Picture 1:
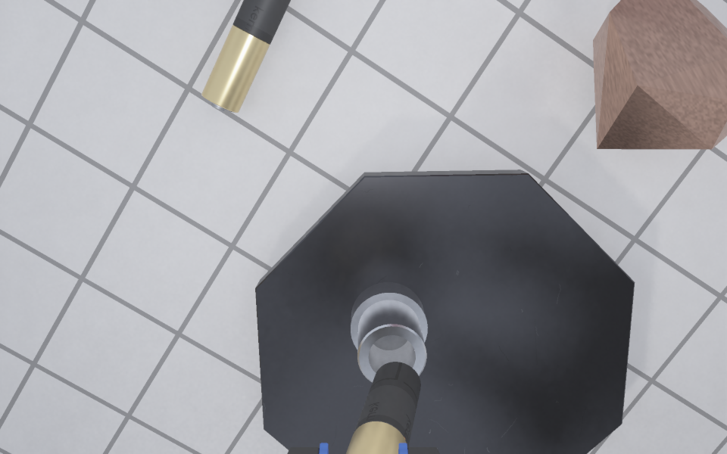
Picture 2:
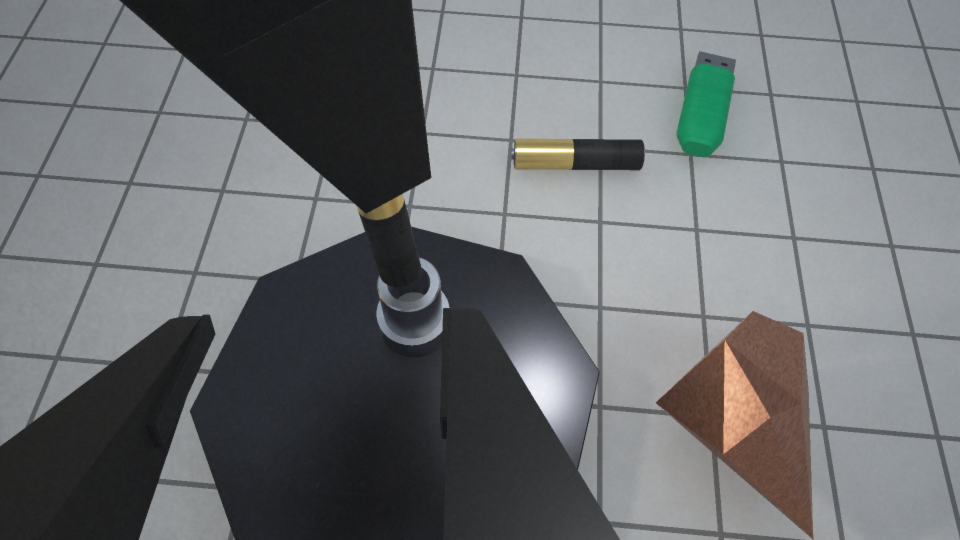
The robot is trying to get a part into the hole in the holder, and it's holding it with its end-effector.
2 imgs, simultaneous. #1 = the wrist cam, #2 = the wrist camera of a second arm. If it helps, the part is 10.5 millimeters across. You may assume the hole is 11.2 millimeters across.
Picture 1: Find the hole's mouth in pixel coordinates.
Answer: [392, 357]
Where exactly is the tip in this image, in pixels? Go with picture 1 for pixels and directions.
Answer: [397, 382]
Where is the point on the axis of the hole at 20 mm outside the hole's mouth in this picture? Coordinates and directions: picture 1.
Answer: [396, 400]
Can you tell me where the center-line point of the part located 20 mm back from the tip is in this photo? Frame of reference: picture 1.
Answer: [382, 433]
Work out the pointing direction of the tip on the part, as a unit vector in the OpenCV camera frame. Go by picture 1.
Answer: [0.20, -0.24, 0.95]
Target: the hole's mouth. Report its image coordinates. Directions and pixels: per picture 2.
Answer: [408, 282]
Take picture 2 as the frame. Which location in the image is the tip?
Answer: [400, 271]
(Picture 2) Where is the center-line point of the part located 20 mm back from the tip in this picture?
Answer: [384, 215]
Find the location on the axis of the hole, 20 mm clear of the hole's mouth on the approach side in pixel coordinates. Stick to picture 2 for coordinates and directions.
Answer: [402, 242]
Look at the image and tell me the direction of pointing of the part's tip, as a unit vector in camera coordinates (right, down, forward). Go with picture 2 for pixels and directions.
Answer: [0.09, 0.63, 0.77]
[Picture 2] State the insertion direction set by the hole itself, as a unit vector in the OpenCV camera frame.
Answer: [-0.02, 0.49, 0.87]
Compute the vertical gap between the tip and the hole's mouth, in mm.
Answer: 8.9 mm
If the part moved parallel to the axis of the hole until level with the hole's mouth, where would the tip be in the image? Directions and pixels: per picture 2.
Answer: [403, 288]
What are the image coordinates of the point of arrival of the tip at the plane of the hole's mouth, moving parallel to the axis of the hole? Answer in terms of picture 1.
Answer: [395, 364]
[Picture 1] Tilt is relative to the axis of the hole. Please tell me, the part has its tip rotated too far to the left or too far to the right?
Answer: Too far to the right.
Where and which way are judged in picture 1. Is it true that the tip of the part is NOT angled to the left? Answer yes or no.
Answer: yes
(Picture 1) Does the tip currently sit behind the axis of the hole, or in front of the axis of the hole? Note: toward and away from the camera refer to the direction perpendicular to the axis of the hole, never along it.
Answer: behind
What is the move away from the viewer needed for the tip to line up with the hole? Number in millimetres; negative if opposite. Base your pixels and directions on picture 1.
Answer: -1.9
